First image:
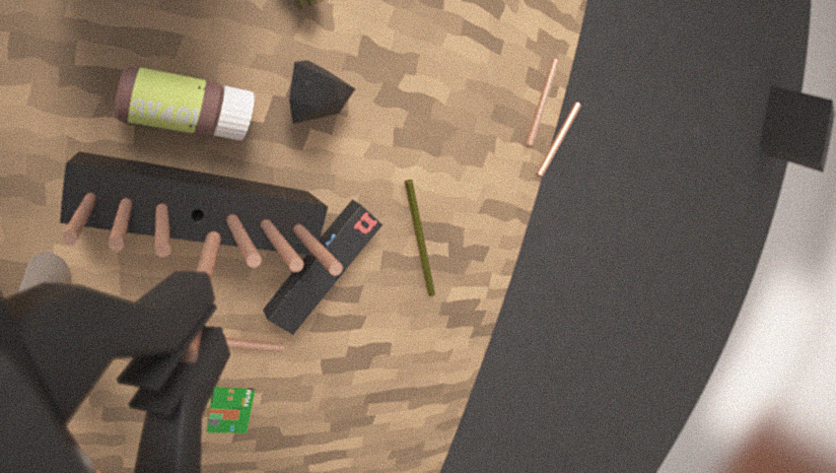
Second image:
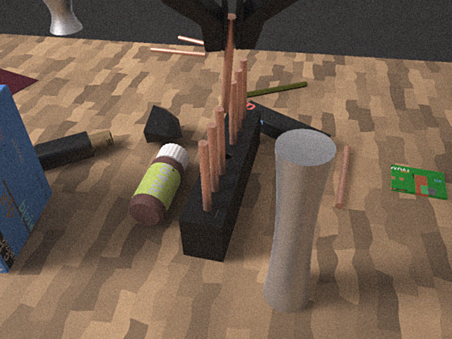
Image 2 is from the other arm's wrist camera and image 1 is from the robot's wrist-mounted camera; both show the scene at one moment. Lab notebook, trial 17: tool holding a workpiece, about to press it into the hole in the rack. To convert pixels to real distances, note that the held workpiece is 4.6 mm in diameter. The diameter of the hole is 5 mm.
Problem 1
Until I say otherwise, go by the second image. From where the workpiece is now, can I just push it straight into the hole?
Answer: Not yet. Tilt the workpiece's back end 4 degrees left and 14 degrees away from the camera, pivoting on its leading end. Move the workpiece 1.0 mm right and 2.8 mm towards the camera. Then slide it straight in.
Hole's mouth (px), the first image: (197, 215)
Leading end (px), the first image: (213, 238)
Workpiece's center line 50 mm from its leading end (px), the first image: (191, 332)
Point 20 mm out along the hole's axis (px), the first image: (202, 232)
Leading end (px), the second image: (224, 110)
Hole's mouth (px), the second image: (227, 156)
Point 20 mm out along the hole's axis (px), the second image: (227, 128)
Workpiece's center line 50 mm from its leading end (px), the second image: (230, 32)
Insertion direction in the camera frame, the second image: [0.02, 0.77, 0.64]
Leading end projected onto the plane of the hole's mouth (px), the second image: (225, 153)
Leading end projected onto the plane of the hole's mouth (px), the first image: (204, 212)
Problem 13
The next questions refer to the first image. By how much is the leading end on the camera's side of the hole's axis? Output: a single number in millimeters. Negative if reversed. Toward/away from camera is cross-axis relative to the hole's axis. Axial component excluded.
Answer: 0.4
